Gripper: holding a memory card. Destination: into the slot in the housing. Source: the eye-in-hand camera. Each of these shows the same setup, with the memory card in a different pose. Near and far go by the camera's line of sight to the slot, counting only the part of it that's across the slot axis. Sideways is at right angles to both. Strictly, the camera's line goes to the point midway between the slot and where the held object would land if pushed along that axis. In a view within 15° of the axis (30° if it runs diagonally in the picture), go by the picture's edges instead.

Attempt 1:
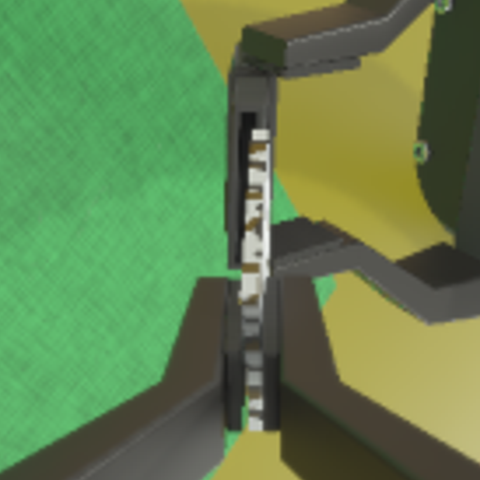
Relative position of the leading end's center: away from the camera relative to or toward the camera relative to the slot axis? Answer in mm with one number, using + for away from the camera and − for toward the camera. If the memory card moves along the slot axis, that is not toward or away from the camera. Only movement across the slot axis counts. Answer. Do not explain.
-1
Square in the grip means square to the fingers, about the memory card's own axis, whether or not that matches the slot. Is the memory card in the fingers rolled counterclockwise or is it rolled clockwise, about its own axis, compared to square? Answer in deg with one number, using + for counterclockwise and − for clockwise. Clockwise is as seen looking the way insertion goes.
0
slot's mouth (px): (245, 191)
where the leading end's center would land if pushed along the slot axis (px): (262, 188)
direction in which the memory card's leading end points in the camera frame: [0.02, -0.68, 0.74]

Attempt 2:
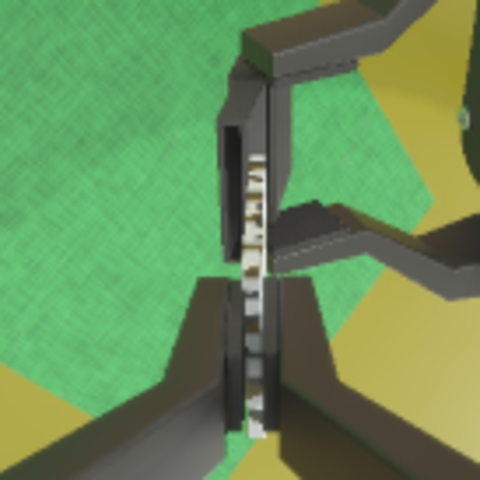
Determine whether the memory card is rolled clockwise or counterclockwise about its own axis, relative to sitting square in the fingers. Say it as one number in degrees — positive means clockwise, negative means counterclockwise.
0
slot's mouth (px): (234, 197)
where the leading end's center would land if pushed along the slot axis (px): (268, 203)
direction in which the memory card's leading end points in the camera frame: [0.00, -0.49, 0.87]

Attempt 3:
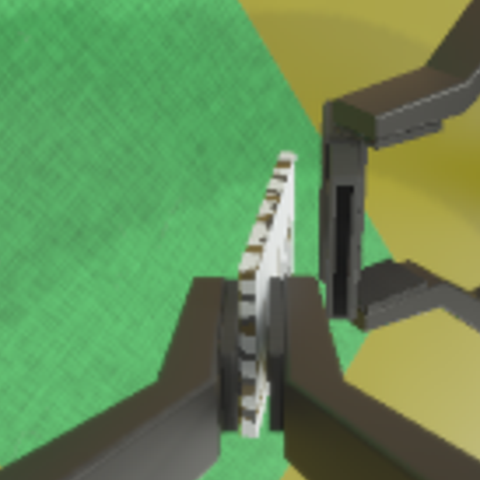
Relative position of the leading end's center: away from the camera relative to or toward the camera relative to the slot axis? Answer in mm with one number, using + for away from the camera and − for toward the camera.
-10
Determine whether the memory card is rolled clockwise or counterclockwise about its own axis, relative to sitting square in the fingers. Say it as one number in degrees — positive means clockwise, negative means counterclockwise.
1
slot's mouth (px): (342, 253)
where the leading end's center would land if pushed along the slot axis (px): (289, 198)
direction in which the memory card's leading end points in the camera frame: [0.15, -0.50, 0.85]

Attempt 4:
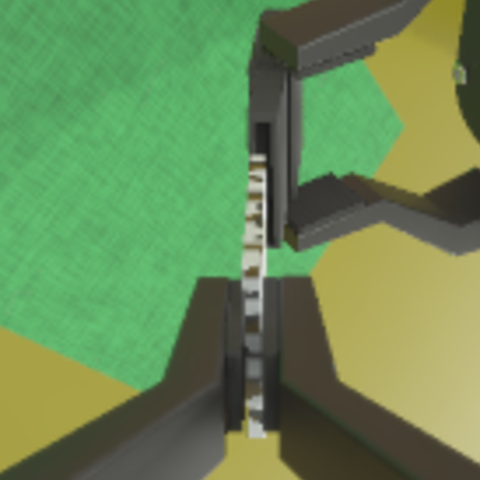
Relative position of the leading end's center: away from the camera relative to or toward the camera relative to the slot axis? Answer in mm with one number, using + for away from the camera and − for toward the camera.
-2
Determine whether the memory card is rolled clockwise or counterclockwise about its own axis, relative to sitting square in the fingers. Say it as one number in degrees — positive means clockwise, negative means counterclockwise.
0
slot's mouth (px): (264, 186)
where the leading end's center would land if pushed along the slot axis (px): (267, 178)
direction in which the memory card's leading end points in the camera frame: [0.00, -0.49, 0.87]

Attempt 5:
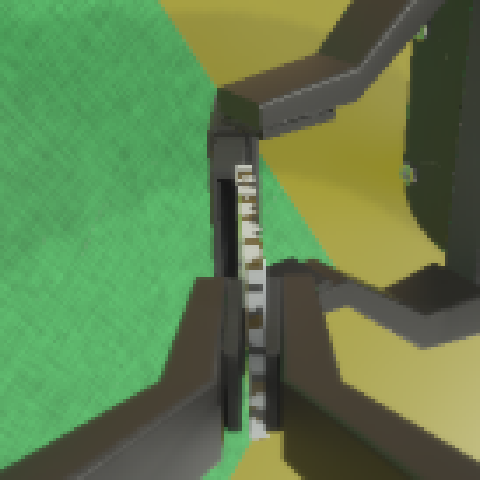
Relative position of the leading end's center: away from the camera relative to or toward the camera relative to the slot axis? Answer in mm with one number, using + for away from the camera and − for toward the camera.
-3
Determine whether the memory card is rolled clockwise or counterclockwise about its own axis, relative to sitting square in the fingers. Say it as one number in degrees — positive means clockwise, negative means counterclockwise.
0
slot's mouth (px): (229, 251)
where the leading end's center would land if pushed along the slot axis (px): (246, 235)
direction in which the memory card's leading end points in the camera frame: [-0.07, -0.42, 0.90]

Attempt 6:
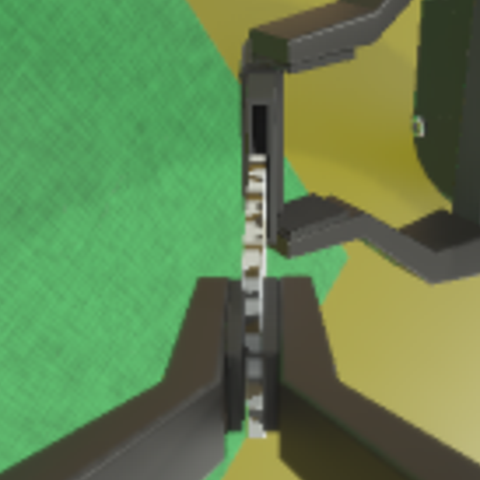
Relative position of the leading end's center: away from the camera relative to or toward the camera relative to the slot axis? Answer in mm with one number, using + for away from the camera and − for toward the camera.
0
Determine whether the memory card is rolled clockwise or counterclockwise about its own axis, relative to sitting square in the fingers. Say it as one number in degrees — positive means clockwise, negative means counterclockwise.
0
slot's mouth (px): (261, 174)
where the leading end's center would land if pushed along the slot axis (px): (261, 174)
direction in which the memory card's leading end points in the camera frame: [0.00, -0.49, 0.87]

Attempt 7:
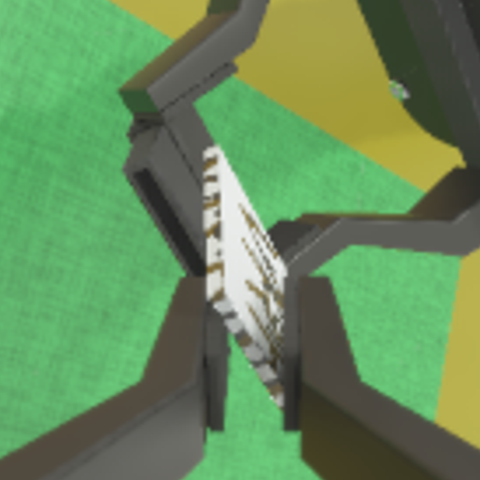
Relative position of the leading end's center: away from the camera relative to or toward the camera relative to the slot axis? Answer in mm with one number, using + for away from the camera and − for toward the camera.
-7
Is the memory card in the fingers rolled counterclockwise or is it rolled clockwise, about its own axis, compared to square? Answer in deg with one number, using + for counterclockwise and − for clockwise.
23
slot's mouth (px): (180, 238)
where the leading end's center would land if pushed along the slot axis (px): (247, 207)
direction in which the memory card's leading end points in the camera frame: [-0.08, -0.59, 0.80]

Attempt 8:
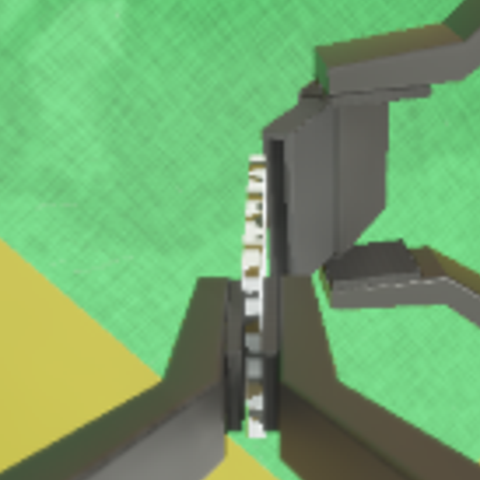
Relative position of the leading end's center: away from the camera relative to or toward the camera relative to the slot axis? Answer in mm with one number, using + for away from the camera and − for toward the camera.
2
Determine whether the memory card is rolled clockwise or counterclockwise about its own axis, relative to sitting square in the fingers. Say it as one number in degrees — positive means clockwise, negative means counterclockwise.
0
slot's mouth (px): (279, 215)
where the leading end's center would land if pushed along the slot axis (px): (270, 219)
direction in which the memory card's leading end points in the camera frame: [0.00, -0.49, 0.87]
